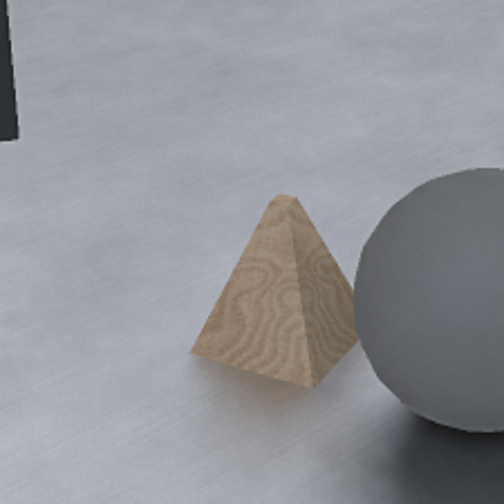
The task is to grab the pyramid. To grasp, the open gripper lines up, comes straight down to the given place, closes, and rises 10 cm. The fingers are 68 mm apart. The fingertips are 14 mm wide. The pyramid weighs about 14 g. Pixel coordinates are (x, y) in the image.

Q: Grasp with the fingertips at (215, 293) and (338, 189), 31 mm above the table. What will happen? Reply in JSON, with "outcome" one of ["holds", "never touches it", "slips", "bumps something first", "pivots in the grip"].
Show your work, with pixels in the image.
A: Way in: clear.
The fingers overlap it by 12 mm from their tips.
Width at the pads: 13 mm
Once gripped, the pads press on it about 20° from head-on.
Weight: about 14 g
Center of mass: (283, 299), 1 mm horizontally from the middle of where it's gripped
The pads can hold that.
Answer: {"outcome": "holds"}
